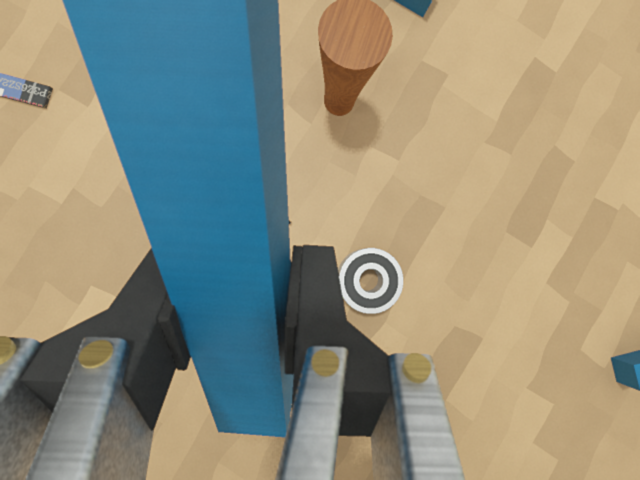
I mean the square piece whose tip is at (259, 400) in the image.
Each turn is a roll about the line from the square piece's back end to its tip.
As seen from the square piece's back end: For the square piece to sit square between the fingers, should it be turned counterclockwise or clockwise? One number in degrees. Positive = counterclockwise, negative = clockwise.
+4
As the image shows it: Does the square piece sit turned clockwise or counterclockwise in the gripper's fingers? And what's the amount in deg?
clockwise, 4°
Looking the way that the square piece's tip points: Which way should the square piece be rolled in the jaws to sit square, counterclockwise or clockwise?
counterclockwise
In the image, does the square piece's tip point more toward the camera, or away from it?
away
